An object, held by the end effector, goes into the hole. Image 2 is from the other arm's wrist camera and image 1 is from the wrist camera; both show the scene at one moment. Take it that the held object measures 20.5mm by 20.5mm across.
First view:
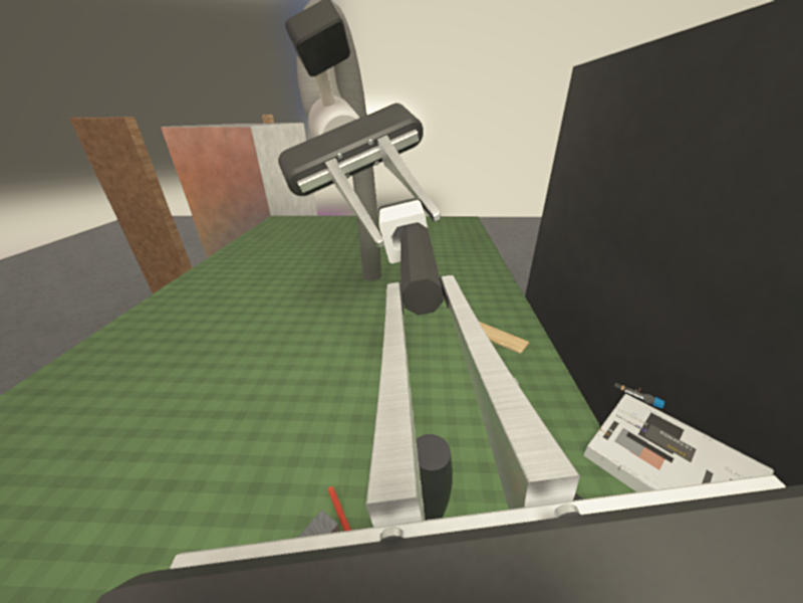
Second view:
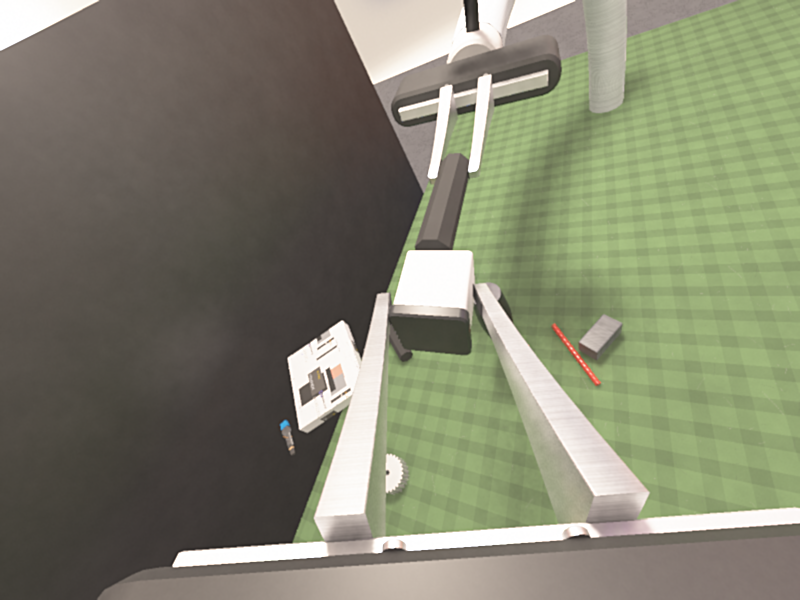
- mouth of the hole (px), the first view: (406, 239)
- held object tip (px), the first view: (414, 236)
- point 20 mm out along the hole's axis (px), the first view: (407, 248)
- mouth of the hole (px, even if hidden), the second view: (442, 271)
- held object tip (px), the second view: (432, 252)
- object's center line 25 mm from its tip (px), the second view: (440, 223)
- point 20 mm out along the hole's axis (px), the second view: (447, 246)
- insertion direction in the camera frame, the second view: [-0.21, 0.82, -0.54]
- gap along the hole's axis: 10.8 mm
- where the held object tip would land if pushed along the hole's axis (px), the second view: (429, 266)
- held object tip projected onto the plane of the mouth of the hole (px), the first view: (413, 231)

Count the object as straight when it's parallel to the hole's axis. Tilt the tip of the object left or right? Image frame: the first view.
Left

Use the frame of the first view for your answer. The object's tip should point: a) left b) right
a

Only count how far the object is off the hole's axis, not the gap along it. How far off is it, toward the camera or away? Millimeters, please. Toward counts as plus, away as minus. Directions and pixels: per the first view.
+4.7 mm

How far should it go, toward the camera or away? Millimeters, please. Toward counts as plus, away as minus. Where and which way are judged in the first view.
-4.7 mm
